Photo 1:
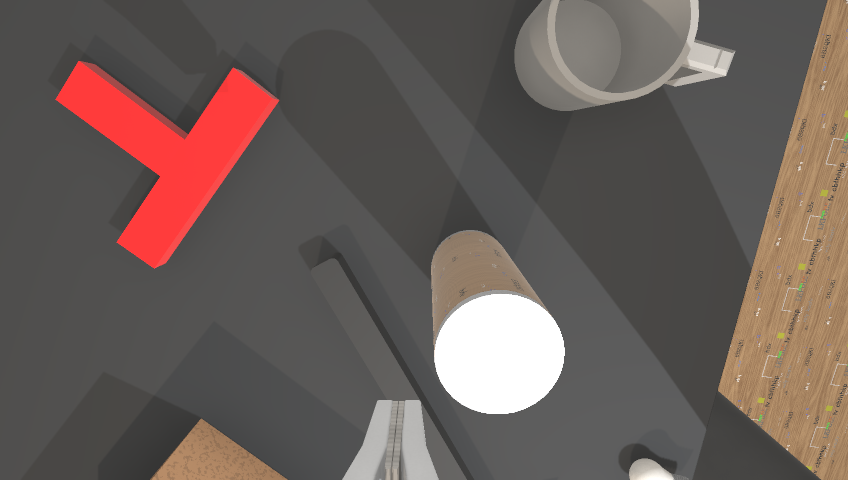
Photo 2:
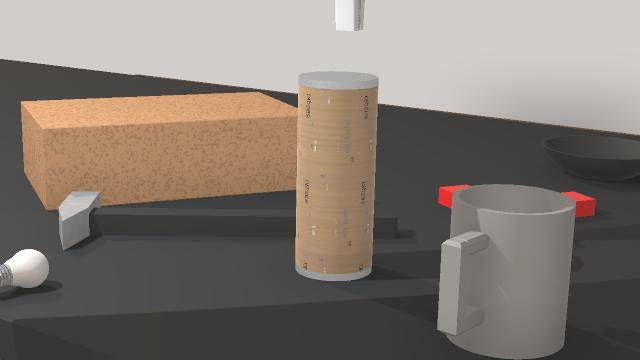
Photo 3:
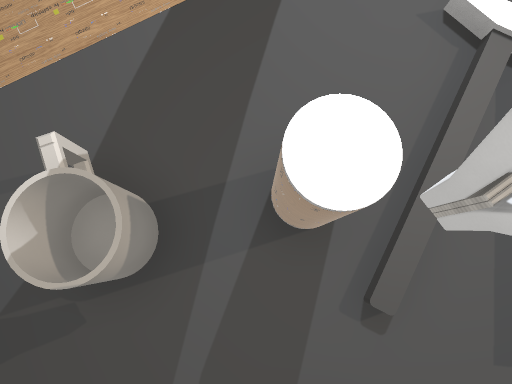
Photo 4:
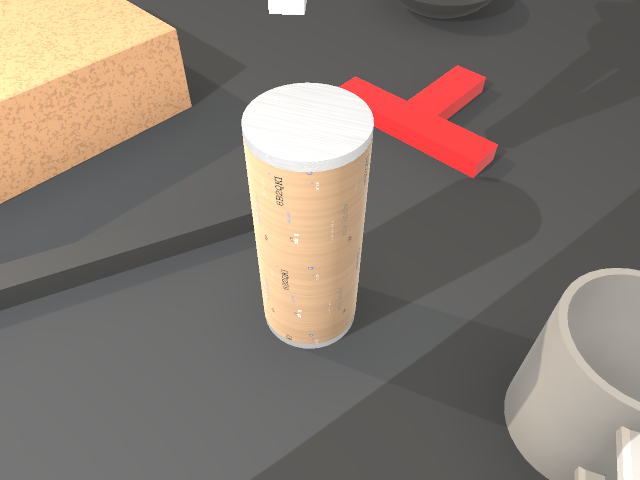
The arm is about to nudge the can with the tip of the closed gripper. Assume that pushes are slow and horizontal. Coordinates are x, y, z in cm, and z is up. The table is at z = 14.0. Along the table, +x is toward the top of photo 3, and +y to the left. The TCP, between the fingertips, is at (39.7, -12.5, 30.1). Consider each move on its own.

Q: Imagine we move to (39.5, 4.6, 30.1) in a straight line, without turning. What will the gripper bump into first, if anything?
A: Nothing

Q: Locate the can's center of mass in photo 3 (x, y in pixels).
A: (318, 179)

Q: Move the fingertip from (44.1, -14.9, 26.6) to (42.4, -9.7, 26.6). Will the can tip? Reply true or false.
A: true
